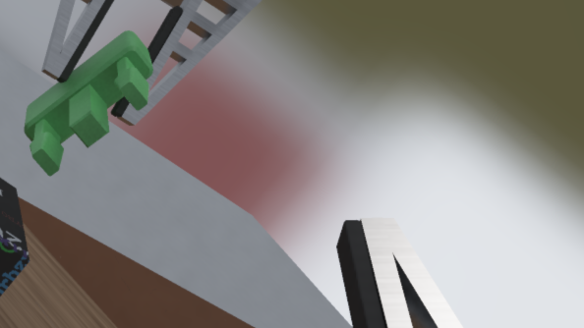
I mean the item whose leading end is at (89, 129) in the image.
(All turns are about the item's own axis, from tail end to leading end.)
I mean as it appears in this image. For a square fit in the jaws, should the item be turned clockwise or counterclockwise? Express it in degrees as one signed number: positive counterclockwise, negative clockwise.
19
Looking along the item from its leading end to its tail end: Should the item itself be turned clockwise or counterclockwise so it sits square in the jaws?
Counterclockwise
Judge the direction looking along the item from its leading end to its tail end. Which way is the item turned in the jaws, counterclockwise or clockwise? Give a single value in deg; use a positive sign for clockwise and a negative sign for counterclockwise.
19
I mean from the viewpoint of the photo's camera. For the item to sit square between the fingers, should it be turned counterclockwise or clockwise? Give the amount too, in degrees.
Counterclockwise, 19°
